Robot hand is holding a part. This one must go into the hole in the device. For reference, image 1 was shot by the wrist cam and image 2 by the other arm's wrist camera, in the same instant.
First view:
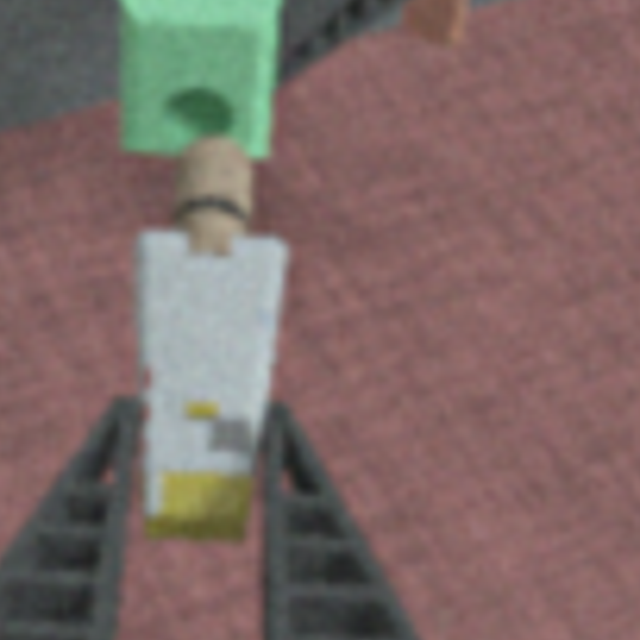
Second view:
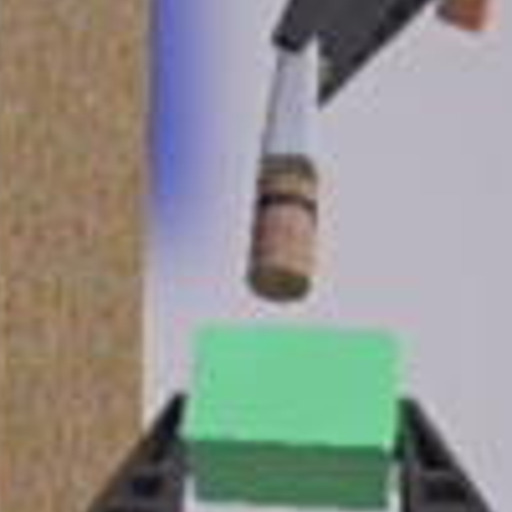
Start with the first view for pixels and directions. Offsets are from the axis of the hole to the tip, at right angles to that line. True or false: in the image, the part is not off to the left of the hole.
True

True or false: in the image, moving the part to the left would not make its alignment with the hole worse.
True

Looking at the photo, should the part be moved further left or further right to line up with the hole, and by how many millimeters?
Further left, 2 mm
